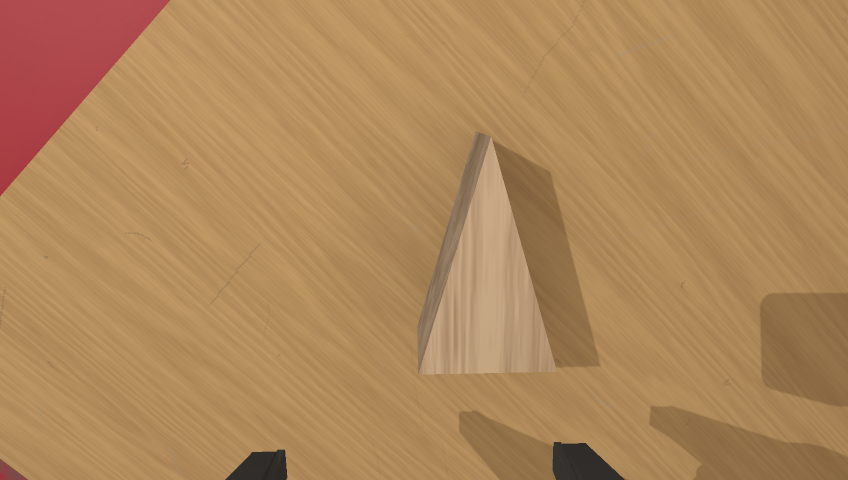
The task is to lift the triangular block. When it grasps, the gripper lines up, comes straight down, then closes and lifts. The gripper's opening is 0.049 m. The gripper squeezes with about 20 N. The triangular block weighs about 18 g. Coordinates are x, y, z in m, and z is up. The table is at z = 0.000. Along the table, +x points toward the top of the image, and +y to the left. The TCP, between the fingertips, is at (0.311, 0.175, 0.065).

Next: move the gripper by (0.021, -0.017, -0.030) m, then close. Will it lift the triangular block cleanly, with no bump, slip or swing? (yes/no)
no

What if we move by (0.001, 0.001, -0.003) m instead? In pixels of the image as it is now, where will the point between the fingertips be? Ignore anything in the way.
(413, 444)

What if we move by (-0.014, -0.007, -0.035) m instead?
(446, 424)

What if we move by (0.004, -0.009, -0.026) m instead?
(456, 374)
